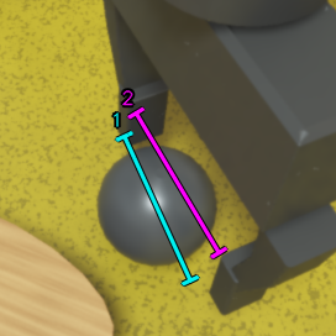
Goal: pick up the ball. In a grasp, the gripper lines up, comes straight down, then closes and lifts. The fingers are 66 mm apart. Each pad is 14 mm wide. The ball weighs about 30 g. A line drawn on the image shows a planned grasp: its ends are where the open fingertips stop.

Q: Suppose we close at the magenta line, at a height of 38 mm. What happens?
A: It slips out of the fingers as they lift.
